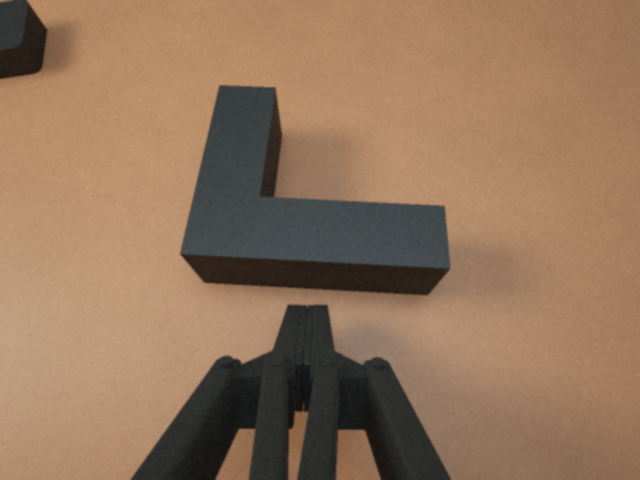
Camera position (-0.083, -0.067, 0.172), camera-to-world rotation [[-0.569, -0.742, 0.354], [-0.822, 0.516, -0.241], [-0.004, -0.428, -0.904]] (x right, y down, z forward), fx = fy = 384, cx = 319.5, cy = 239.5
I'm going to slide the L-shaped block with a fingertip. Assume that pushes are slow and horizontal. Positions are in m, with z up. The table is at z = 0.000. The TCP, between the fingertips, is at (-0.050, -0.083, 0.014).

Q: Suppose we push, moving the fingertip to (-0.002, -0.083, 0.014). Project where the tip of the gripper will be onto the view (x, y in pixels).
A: (247, 238)

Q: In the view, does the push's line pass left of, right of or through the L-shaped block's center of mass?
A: Left of it

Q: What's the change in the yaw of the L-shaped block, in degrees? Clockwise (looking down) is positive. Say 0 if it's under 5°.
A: 9
